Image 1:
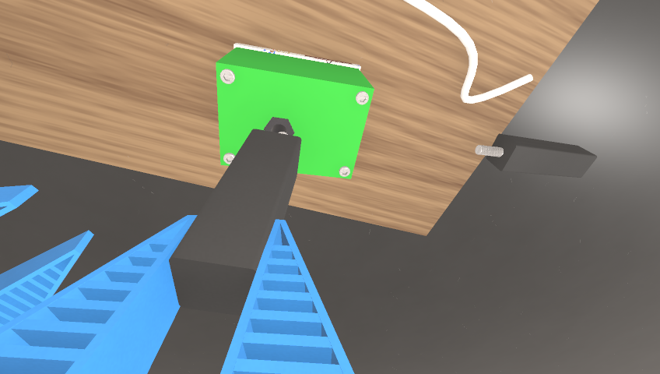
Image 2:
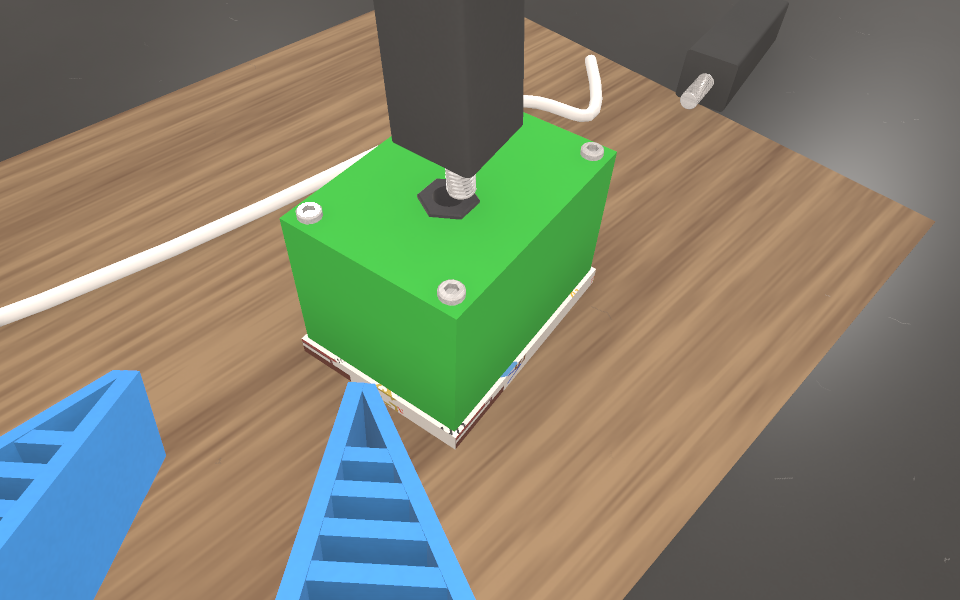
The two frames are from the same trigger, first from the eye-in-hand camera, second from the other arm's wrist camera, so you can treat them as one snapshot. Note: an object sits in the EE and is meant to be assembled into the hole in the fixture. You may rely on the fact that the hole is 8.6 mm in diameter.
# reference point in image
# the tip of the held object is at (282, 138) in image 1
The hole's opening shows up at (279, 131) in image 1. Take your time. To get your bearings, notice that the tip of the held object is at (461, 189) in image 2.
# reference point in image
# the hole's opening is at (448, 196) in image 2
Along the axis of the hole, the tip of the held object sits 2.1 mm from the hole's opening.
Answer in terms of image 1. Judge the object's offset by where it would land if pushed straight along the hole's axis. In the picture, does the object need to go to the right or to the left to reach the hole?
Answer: It needs to go to the left.
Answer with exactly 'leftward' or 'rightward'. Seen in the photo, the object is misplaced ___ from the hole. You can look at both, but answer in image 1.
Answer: rightward
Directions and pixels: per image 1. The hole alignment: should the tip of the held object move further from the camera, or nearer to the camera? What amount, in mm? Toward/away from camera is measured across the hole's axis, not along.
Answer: nearer, 2.5 mm
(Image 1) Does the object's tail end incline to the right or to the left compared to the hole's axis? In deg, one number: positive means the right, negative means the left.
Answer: -7
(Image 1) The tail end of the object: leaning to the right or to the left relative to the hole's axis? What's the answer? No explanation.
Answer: left
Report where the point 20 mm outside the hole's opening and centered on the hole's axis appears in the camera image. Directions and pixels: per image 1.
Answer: (276, 147)
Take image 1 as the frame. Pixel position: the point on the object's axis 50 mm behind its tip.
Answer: (260, 189)
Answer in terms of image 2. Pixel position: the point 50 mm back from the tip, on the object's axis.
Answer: (451, 20)
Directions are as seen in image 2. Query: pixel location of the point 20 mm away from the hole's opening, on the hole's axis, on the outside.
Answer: (448, 133)
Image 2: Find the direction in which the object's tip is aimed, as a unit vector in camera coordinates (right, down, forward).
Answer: [0.02, 0.57, 0.82]
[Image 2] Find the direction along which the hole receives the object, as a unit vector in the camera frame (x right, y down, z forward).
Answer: [-0.04, 0.66, 0.75]
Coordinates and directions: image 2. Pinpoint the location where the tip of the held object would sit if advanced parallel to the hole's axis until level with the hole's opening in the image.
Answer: (461, 195)
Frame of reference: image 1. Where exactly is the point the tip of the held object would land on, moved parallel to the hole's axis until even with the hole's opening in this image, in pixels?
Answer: (282, 136)
